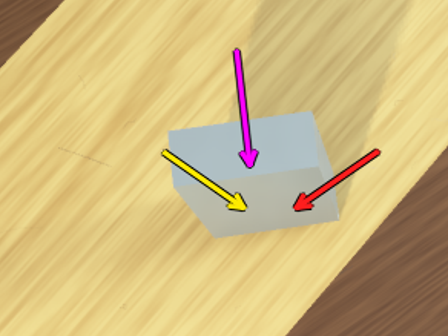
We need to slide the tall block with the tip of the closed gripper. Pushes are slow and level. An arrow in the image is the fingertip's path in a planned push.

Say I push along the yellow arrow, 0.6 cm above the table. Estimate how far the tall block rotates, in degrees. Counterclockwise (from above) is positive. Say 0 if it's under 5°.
25
